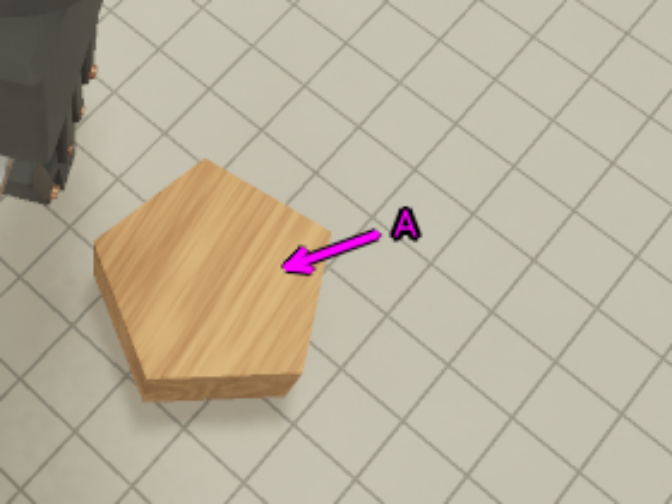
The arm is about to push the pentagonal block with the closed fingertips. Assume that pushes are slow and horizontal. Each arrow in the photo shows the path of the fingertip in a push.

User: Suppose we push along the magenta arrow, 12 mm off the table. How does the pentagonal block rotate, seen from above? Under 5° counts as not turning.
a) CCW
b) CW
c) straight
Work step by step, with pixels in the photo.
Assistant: The push goes from (375, 235) to (288, 266).
In the photo, it goes mostly left.
The center of mass is at (210, 290). Projected to the push's height, it's at (209, 295).
The push's line passes through the center of mass.
Pushing left, through the center of mass, slides it with almost no turn.
Answer: c
